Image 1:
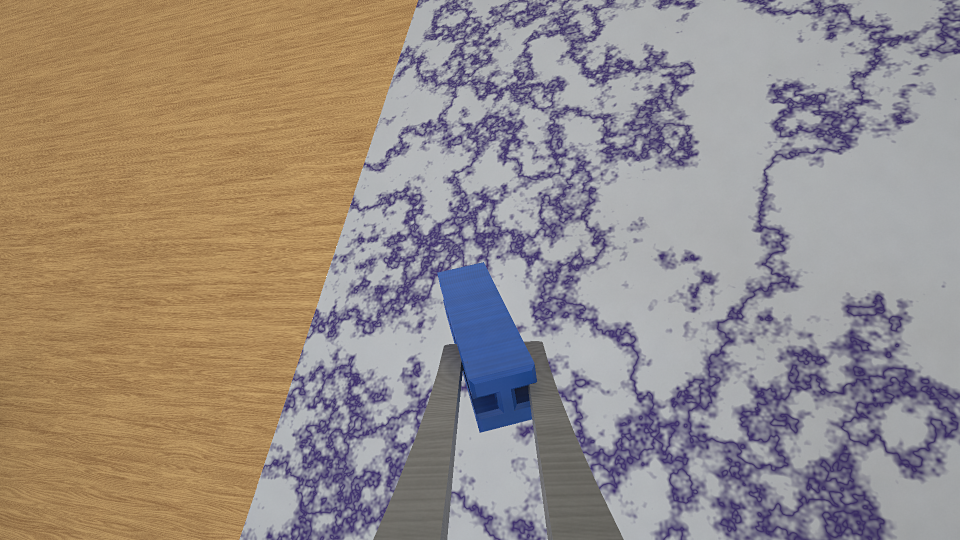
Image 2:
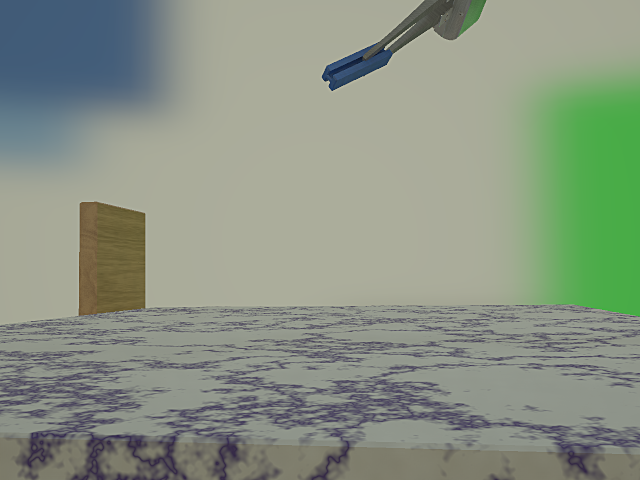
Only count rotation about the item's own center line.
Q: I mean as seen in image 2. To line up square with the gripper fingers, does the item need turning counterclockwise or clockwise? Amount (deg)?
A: counterclockwise, 7 degrees
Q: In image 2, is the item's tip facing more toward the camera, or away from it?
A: toward
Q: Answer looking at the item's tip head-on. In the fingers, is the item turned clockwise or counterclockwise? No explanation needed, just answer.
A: clockwise
